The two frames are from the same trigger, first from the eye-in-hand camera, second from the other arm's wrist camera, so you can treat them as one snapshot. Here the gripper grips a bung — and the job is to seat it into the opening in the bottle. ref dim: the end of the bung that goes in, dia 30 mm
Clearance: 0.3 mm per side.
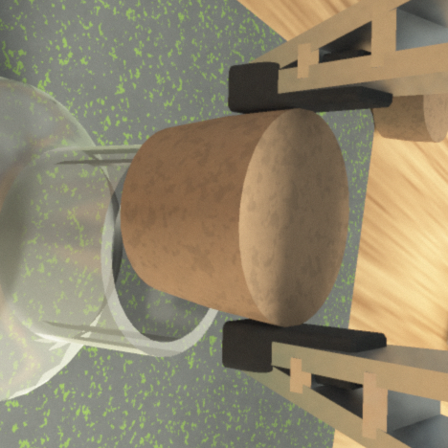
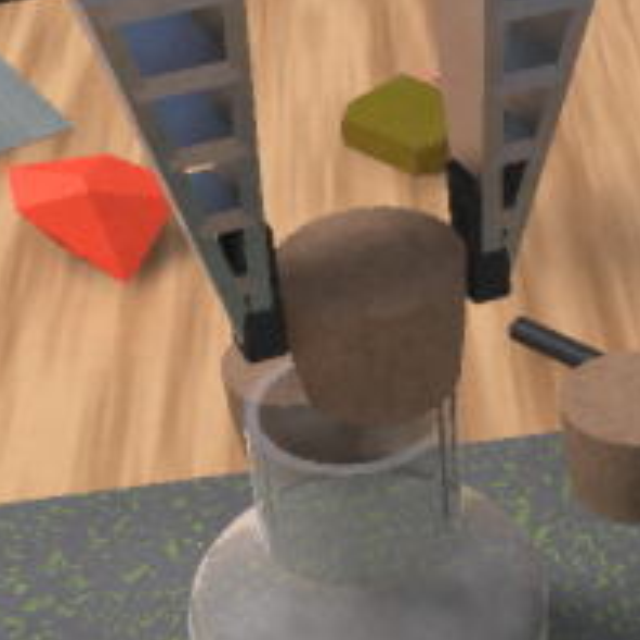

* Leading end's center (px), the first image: (174, 209)
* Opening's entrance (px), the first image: (172, 250)
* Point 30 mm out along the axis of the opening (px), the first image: (338, 259)
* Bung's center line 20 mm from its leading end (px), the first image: (281, 217)
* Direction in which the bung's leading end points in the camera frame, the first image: [-0.77, -0.06, 0.63]
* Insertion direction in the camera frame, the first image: [-0.77, -0.02, 0.63]
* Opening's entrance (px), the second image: (350, 405)
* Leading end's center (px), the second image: (381, 375)
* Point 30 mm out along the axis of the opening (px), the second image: (336, 252)
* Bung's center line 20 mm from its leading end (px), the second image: (369, 275)
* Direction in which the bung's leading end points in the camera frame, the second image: [0.08, 0.79, 0.61]
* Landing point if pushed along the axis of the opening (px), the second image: (382, 385)
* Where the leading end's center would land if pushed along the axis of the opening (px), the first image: (163, 209)
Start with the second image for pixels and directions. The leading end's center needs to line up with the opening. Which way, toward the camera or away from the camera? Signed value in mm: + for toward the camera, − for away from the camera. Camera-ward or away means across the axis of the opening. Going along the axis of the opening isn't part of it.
4.7
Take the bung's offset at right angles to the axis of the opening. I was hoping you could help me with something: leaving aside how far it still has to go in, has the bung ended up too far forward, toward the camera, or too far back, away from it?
back
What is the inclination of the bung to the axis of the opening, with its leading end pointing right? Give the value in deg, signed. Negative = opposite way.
2
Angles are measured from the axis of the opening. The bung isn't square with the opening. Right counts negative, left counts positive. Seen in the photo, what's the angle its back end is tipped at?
2°
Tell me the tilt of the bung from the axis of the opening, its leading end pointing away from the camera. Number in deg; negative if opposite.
1
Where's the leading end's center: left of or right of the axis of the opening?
Right
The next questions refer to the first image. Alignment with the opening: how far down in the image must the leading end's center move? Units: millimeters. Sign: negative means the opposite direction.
6.7
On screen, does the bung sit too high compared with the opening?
Yes
